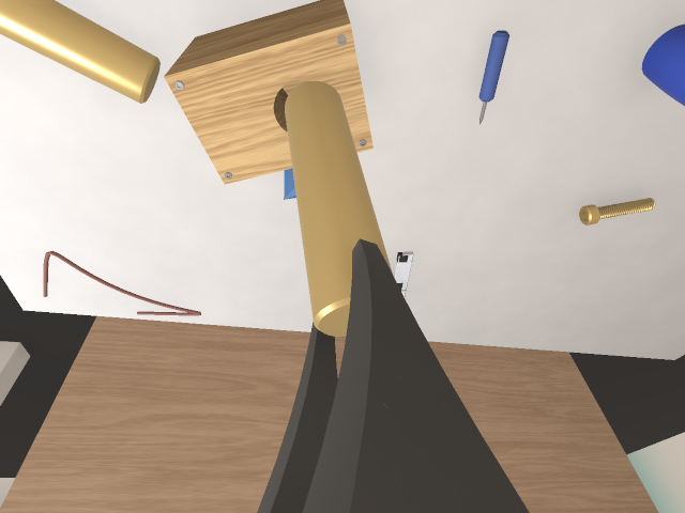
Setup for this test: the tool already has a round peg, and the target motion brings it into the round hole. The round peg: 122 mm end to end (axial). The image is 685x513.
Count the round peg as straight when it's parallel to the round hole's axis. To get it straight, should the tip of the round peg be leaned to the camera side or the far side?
Lean it 10° to the far side.
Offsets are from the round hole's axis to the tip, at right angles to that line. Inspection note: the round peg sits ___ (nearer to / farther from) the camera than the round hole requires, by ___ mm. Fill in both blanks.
Nearer to, 3.6 mm
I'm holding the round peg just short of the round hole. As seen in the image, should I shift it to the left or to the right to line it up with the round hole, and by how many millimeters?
To the left, 5.6 mm
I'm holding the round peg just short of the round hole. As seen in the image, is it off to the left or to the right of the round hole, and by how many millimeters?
To the right, 5.6 mm
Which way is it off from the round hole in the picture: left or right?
Right
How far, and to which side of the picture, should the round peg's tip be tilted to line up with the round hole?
7° to the right
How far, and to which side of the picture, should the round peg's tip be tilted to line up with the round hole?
7° to the right
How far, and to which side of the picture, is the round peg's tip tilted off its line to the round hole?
7° to the left
